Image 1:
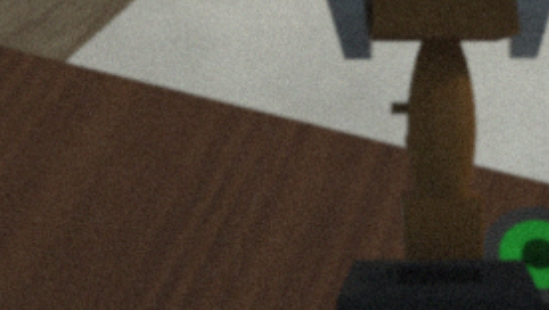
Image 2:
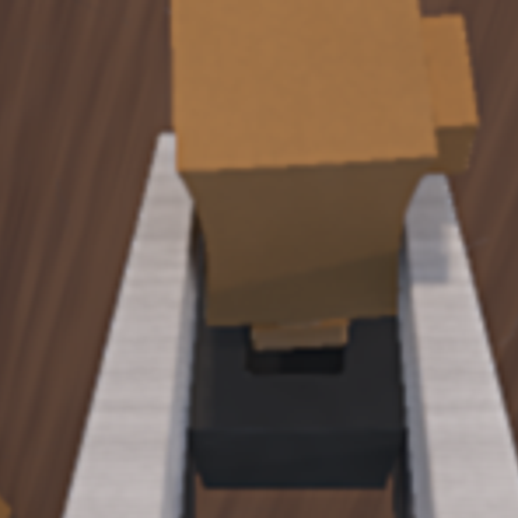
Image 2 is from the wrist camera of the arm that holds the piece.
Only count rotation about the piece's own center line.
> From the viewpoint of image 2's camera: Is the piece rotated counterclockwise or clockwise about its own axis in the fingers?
Counterclockwise
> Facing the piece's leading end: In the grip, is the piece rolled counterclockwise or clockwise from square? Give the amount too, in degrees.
Clockwise, 3.7°
